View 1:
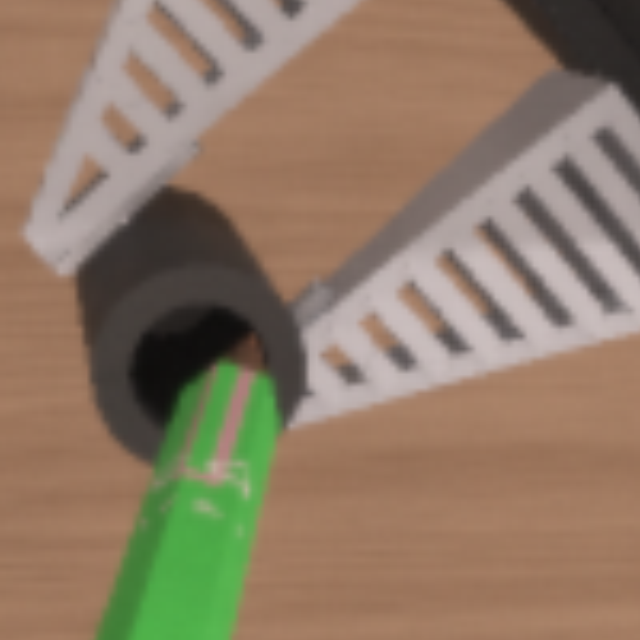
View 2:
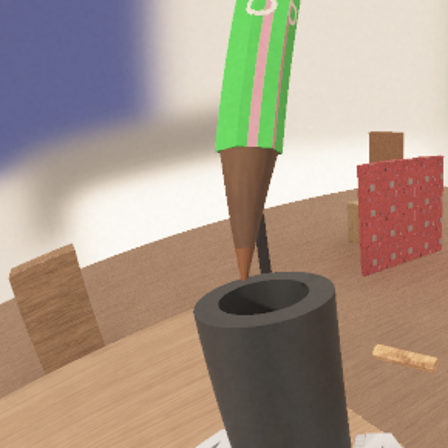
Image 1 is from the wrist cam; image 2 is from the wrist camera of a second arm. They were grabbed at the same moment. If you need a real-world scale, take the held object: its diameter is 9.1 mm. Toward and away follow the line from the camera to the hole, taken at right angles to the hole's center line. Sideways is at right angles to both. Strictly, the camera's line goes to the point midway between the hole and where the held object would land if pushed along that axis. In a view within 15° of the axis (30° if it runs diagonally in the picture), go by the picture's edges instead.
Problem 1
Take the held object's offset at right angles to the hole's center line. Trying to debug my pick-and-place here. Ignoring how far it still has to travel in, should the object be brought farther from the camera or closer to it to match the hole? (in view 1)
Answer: Farther
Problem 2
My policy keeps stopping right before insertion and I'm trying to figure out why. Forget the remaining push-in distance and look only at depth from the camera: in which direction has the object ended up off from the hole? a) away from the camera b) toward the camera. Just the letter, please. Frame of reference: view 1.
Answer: b
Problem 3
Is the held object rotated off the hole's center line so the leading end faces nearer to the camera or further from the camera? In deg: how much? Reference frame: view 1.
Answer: nearer, 1°
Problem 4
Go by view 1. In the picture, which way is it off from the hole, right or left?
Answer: right
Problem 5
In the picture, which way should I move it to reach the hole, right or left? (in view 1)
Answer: left
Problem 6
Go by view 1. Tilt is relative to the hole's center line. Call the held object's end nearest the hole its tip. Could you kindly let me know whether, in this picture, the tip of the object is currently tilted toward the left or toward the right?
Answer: The tip is tilted toward the right.
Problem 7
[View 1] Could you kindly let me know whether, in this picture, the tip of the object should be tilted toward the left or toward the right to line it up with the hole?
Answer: The tip should be tilted toward the left.
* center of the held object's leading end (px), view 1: (251, 339)
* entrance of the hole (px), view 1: (199, 371)
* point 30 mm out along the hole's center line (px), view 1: (234, 461)
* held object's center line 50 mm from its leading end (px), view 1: (179, 584)
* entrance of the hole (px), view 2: (263, 295)
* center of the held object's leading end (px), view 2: (244, 280)
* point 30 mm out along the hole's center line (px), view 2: (242, 91)
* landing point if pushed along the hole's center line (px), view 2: (250, 312)
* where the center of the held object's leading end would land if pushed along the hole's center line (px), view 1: (245, 328)
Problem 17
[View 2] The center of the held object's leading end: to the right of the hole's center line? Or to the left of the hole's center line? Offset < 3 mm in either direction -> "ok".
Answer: ok
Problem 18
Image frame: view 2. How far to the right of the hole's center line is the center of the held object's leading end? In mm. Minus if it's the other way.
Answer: -2.3
